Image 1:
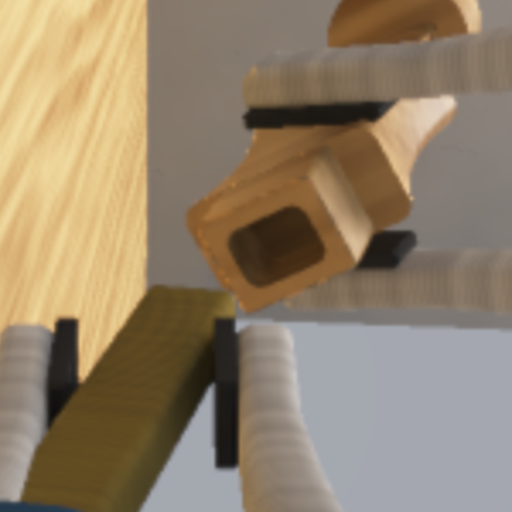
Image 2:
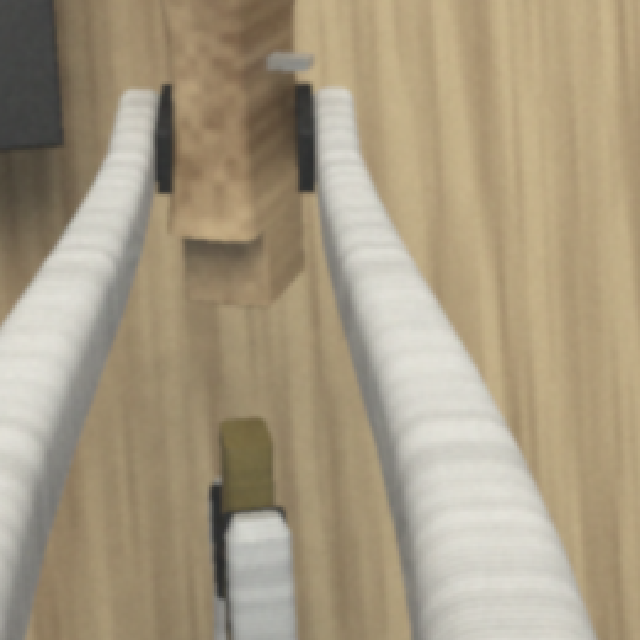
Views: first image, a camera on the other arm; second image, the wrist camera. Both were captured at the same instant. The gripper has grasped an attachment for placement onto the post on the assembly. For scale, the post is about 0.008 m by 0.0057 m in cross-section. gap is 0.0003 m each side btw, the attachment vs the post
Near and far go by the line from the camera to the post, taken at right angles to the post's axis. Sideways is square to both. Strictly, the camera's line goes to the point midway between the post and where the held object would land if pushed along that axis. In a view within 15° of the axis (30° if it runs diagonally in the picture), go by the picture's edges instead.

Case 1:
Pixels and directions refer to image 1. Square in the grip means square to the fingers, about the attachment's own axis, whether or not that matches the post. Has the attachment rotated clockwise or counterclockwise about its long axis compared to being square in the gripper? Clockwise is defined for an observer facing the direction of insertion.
clockwise
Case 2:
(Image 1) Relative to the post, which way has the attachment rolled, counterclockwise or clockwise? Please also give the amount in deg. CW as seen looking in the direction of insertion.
29.9° clockwise
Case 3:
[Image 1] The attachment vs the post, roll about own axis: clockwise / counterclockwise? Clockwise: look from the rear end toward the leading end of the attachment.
clockwise
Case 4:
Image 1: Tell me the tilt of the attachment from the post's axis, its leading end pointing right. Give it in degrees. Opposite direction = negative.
-0.3
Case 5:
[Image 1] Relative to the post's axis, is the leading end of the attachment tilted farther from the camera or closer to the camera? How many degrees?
2.0° farther
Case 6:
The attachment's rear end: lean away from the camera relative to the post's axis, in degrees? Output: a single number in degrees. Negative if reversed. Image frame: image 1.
-2.0
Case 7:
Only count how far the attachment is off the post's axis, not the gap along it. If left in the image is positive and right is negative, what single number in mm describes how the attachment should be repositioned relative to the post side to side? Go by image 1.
+3.3 mm
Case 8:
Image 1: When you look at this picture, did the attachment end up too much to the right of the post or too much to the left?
right
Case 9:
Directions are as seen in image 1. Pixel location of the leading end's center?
[276, 247]
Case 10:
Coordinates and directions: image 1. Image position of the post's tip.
[190, 318]
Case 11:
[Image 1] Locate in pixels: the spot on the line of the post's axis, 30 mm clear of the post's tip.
[258, 210]
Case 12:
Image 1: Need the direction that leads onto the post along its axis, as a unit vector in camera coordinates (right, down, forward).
[-0.23, 0.39, -0.89]
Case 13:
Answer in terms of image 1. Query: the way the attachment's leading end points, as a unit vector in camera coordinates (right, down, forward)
[-0.25, 0.41, -0.88]
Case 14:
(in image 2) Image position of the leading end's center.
[247, 284]
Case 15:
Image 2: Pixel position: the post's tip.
[245, 432]
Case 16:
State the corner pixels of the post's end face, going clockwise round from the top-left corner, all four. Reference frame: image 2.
[217, 420], [263, 416], [274, 445], [226, 450]
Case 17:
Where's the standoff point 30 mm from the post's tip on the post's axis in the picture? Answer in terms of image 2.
[238, 193]
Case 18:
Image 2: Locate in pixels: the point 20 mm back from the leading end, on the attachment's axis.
[238, 117]
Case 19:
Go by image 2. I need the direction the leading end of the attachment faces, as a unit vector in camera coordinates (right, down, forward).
[0.04, 0.96, 0.26]
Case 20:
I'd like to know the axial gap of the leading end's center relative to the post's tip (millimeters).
20.2
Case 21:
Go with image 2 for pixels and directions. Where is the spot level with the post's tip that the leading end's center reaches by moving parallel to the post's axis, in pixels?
[251, 446]
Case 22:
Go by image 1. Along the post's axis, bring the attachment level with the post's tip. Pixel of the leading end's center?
[231, 323]
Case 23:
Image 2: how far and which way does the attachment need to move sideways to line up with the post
0.7 mm left
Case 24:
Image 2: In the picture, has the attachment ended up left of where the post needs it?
No
